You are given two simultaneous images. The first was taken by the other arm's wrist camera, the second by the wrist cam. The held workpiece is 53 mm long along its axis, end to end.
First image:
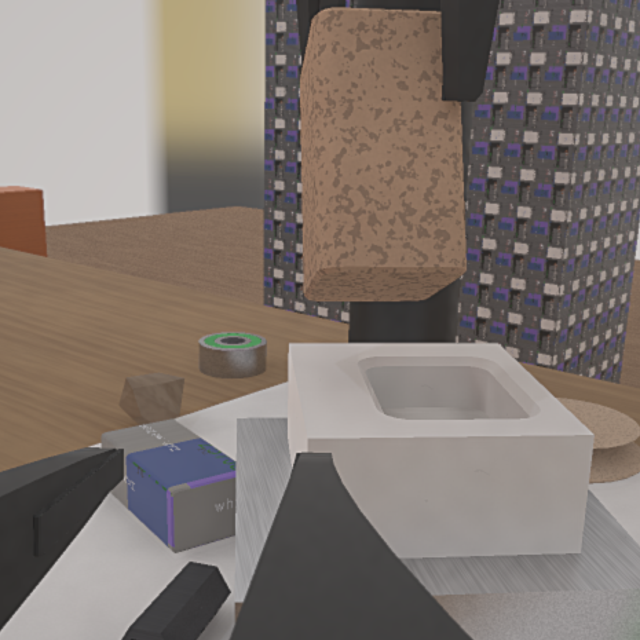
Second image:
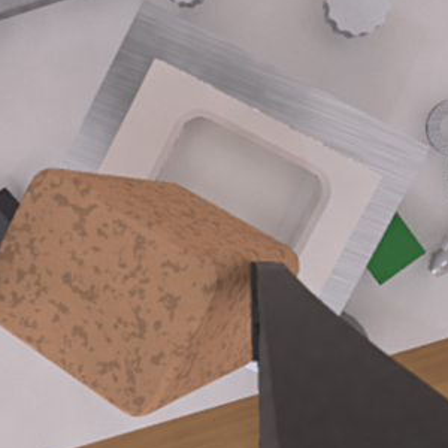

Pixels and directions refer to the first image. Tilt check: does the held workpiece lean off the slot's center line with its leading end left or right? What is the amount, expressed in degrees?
5° right
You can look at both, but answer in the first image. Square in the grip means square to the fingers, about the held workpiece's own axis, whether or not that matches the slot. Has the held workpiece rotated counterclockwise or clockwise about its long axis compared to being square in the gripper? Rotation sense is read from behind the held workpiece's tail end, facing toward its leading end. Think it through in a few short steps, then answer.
Across its leading end, its midline runs from [314, 288] to [442, 288]
Square in the fingers, that would run from [324, 283] to [429, 292]
So it's rolled about 27° clockwise
Answer: clockwise
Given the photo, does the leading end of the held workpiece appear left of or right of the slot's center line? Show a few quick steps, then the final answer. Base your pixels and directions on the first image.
Leading end at [379, 288], slot at [442, 384]
Gap along the axis ≈ 22.4 mm
Pushed straight in, it lands at [375, 386]
Its miss has a component of 67.3 px left
Scale that way ≈ 4.45 px/mm
Offset = 67.3 / 4.45 = 15.1 mm
Answer: left
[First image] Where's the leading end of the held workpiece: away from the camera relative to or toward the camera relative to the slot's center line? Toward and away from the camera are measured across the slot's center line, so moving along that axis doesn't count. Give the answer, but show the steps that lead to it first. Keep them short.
Leading end at [379, 288], slot at [442, 384]
Gap along the axis ≈ 22.4 mm
Pushed straight in, it lands at [375, 386]
Its miss has a component of 5.8 px toward the camera
Scale that way ≈ 1.38 px/mm
Offset = 5.8 / 1.38 = 4.2 mm
Answer: toward
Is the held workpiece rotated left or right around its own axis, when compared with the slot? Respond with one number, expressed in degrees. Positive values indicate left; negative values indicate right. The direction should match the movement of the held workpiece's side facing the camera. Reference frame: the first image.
-1
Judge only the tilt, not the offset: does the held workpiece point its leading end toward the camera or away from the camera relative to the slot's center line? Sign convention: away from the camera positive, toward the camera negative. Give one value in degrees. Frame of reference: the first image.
-21
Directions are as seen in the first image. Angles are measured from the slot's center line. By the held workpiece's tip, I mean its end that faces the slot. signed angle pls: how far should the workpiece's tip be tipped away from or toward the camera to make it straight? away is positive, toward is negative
+21°
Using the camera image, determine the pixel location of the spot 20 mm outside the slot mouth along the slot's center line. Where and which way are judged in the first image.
[448, 298]
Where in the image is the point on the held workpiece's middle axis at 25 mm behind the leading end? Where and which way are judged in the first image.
[376, 175]
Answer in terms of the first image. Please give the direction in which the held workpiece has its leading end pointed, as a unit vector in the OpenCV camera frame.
[0.02, 1.00, -0.09]
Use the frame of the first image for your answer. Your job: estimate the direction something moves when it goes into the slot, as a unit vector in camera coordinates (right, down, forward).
[-0.03, 0.96, 0.27]
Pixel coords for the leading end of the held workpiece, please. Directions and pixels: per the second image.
[205, 271]
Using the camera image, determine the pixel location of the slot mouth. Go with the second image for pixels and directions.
[233, 198]
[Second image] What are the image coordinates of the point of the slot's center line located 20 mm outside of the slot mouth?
[232, 209]
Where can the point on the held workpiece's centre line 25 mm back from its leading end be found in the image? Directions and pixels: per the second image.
[160, 278]
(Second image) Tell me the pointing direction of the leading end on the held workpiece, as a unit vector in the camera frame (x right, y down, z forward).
[0.33, 0.07, 0.94]
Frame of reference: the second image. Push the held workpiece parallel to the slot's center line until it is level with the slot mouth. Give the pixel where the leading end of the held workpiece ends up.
[209, 252]
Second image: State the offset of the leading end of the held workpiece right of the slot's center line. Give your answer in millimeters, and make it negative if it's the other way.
-6.2
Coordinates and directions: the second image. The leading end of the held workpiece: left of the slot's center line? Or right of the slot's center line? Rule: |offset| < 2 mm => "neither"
left
